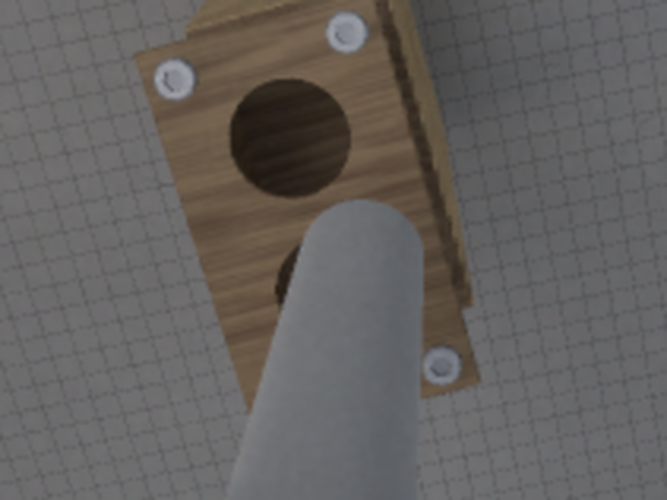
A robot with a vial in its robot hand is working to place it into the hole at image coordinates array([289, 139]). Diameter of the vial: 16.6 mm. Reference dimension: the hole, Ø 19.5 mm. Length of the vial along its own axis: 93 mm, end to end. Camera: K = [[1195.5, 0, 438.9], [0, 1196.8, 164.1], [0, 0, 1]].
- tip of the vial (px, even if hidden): (362, 255)
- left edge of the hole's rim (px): (228, 139)
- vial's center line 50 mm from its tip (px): (330, 452)
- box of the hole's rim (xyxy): [228, 78, 350, 198]
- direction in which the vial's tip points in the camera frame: [0.00, -0.30, 0.95]

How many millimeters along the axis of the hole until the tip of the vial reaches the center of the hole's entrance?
Hard to tell when looking along the axis: about 24 to 44 mm. A look from the side would help.
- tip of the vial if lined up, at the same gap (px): (263, 179)
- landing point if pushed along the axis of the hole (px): (372, 203)
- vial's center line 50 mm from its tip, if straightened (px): (335, 396)

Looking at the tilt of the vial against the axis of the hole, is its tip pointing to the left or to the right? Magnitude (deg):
right, 1 degree

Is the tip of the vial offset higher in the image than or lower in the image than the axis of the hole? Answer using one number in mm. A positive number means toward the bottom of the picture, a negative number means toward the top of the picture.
10.5

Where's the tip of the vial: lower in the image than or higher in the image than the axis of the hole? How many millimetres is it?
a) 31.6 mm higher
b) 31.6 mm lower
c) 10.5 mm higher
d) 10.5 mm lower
d

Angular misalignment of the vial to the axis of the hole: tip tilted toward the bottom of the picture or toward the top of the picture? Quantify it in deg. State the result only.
up, 7 degrees

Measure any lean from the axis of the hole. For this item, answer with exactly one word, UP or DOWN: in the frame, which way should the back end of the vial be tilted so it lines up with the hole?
UP
